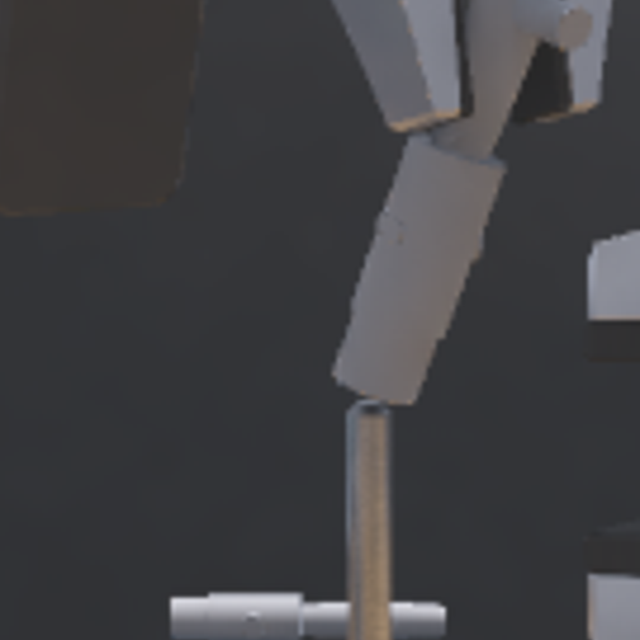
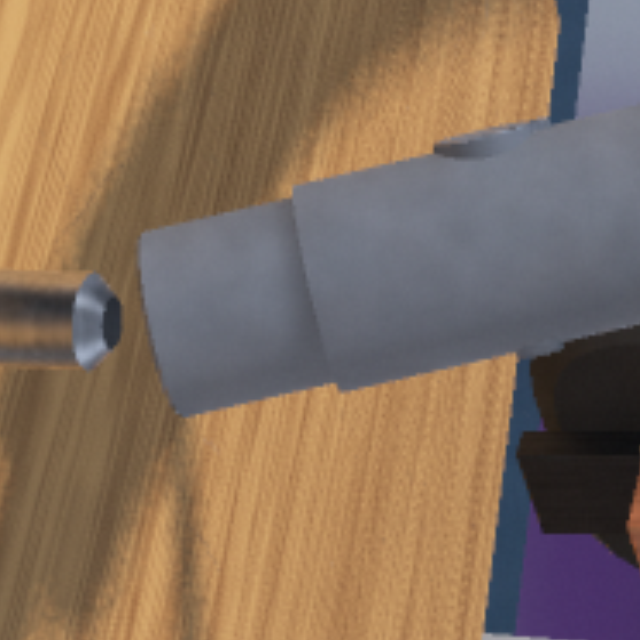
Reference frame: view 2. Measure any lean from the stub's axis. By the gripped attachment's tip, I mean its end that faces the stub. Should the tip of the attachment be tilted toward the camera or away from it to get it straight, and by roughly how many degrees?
Away from the camera, 12.0°

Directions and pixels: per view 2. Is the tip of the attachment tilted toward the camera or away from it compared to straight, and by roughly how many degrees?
Toward the camera, 12.0°

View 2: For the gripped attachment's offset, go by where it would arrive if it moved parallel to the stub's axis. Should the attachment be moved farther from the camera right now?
No

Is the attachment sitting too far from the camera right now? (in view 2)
Yes

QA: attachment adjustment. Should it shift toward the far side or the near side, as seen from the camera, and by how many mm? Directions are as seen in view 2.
Near side, 1.8 mm

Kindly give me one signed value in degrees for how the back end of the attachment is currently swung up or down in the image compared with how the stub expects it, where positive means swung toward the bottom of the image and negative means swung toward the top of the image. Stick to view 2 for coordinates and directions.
-15.5°

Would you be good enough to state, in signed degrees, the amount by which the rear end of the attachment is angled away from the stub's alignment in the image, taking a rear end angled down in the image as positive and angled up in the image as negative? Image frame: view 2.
-15.5°

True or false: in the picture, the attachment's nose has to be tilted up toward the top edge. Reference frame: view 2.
True
